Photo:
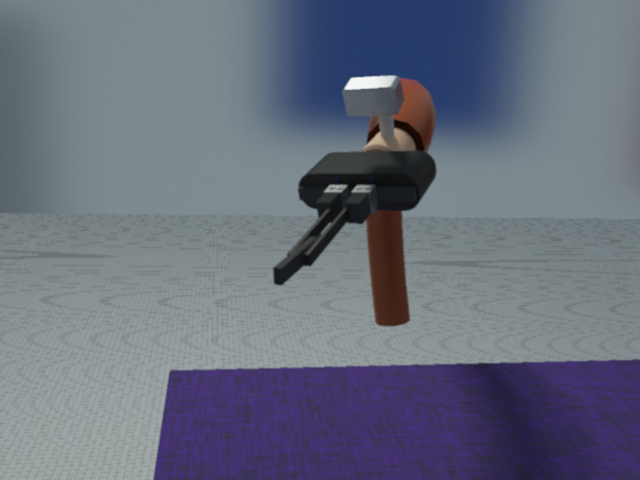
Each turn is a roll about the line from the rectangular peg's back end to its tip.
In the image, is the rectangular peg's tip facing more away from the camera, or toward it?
Toward

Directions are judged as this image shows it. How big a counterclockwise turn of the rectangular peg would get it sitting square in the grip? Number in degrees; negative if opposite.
6.7

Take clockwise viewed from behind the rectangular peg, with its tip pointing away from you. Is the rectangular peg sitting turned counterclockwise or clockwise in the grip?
Counterclockwise
